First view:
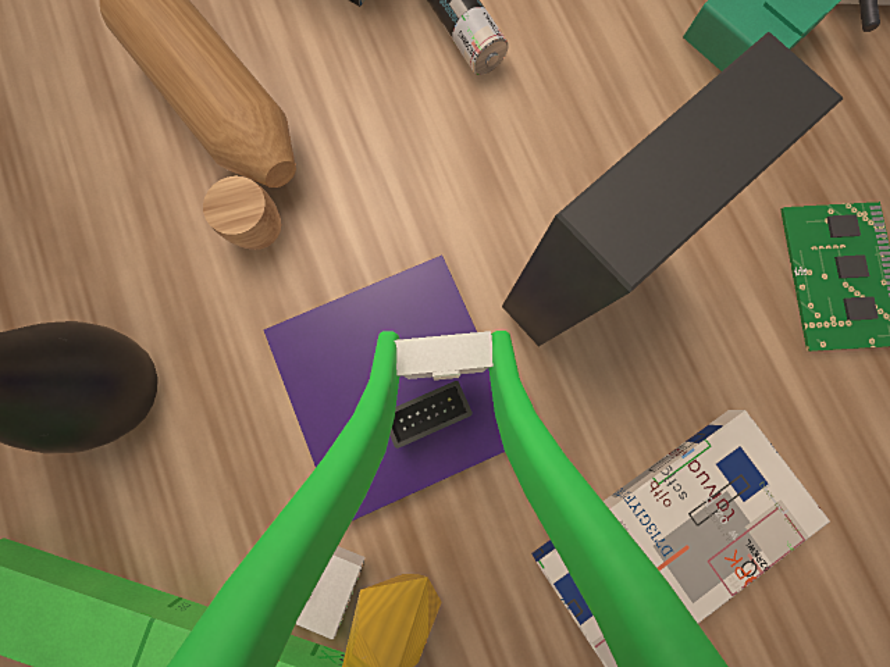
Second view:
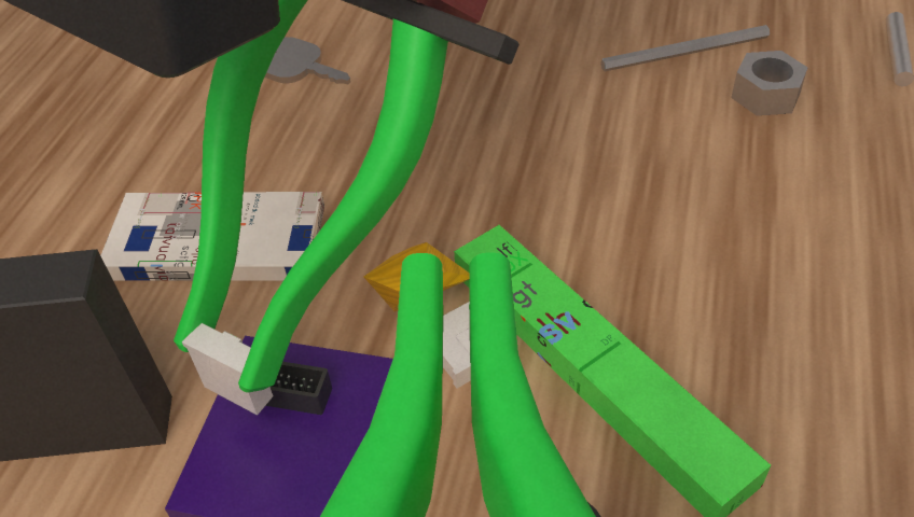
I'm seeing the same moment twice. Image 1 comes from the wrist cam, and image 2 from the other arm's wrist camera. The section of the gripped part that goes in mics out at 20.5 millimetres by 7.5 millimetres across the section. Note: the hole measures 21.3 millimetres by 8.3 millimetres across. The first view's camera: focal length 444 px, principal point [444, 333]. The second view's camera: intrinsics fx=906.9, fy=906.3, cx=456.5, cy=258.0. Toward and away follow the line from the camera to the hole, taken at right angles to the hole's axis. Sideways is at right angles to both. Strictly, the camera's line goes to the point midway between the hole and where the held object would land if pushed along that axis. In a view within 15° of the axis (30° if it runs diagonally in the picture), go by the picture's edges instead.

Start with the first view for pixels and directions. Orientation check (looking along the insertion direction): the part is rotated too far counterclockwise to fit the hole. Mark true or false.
False
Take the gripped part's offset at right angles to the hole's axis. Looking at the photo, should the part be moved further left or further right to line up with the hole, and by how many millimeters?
Further left, 5 mm
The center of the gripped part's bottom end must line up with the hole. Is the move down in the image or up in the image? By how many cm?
Down, 1.4 cm
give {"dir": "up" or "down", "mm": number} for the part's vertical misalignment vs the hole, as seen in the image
{"dir": "up", "mm": 14}
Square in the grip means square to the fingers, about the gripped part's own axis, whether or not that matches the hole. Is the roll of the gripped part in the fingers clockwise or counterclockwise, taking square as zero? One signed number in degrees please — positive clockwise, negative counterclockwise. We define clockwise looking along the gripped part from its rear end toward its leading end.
-5
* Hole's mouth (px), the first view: [427, 414]
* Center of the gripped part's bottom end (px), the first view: [444, 362]
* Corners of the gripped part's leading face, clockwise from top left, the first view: [406, 352], [479, 345], [482, 372], [408, 379]
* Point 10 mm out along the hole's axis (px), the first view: [425, 415]
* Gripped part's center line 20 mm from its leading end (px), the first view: [444, 354]
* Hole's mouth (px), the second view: [286, 377]
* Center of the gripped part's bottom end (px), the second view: [238, 392]
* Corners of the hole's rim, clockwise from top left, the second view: [259, 361], [323, 371], [314, 393], [249, 382]
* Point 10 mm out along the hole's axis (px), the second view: [280, 358]
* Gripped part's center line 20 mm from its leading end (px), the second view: [223, 353]
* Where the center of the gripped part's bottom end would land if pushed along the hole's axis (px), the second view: [242, 401]
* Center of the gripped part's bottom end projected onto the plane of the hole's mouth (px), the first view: [444, 363]
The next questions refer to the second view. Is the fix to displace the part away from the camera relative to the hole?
Yes
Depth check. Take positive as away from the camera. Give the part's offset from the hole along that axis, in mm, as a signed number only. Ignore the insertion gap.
-3
